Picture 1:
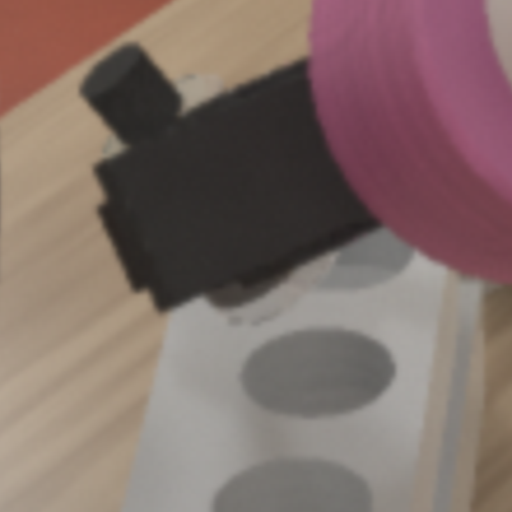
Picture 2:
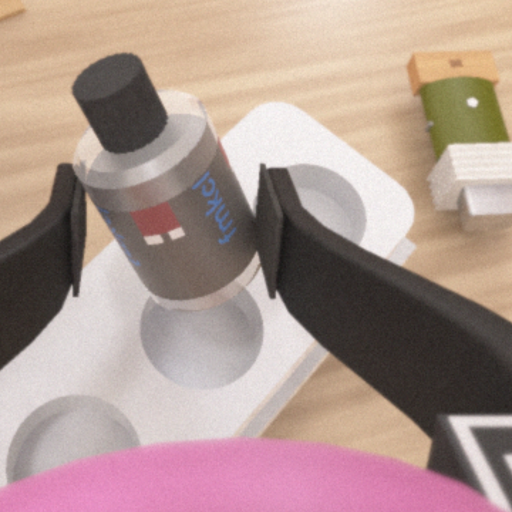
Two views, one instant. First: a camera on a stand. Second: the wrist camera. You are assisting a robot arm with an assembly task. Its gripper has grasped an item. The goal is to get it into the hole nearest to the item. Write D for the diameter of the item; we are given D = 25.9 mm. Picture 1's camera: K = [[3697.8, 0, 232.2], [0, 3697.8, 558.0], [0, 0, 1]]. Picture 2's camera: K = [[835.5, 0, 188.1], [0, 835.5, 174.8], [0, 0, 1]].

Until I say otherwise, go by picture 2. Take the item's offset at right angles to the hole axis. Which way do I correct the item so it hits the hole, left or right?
right

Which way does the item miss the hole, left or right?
left

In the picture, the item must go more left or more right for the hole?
More right

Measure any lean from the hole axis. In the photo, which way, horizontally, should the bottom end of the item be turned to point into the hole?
Left

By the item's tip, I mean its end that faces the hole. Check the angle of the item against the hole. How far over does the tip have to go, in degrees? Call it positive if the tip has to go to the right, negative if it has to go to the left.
-28.7°

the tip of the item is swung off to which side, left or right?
right

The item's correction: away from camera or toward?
Toward the camera.

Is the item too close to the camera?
No.

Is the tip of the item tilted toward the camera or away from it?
toward

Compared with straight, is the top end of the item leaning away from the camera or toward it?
Away

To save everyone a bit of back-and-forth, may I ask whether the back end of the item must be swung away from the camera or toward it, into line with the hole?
Toward
